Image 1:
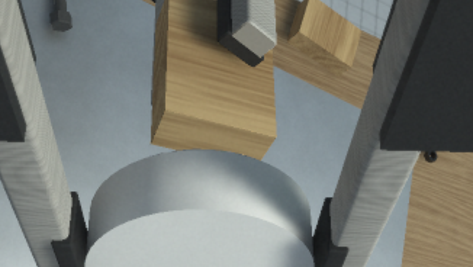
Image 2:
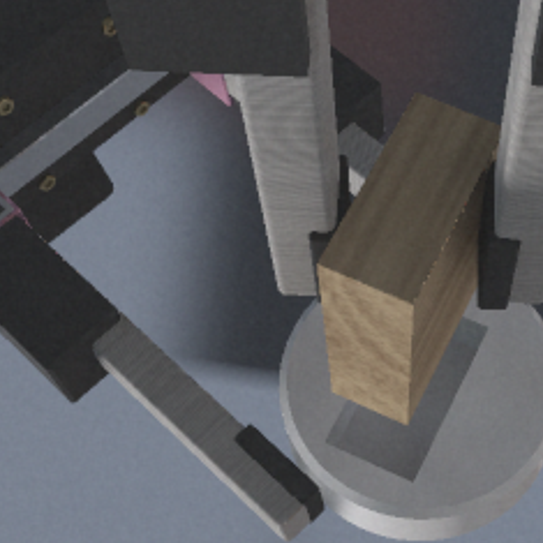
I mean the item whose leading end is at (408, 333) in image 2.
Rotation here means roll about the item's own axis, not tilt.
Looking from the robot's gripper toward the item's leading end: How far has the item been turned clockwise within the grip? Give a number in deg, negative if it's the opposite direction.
23

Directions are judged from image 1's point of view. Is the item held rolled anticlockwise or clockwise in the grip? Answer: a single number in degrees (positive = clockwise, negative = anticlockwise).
-23
